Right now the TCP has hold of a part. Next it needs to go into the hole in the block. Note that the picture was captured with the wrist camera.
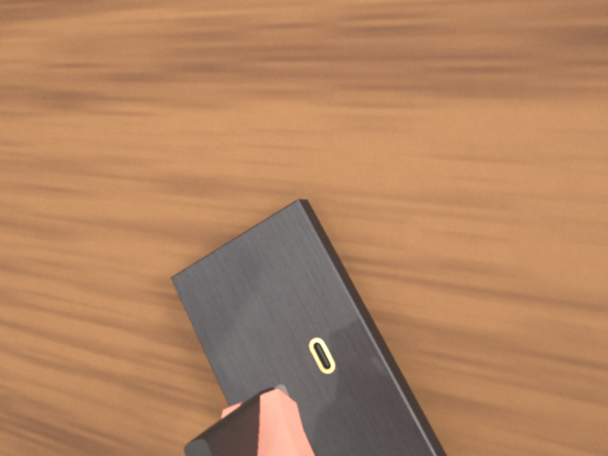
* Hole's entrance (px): (322, 355)
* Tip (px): (286, 400)
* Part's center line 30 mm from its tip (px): (227, 449)
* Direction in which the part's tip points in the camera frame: [0.43, 0.04, 0.90]
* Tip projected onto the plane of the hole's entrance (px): (323, 368)
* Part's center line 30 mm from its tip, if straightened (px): (231, 447)
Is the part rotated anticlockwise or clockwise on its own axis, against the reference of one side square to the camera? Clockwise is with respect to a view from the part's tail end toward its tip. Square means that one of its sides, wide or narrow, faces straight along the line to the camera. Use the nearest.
Clockwise
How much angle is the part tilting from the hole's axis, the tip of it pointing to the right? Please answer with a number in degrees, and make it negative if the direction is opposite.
1
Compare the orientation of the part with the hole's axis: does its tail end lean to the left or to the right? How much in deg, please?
Left, 1°
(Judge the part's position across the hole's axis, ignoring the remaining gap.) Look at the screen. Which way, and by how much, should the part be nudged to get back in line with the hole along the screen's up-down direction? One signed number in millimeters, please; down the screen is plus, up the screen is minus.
-3.7 mm
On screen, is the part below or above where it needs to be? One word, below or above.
below
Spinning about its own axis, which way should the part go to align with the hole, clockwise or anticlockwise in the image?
It should go anticlockwise.
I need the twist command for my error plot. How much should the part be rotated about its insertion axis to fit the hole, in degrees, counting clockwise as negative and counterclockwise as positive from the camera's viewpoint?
4°
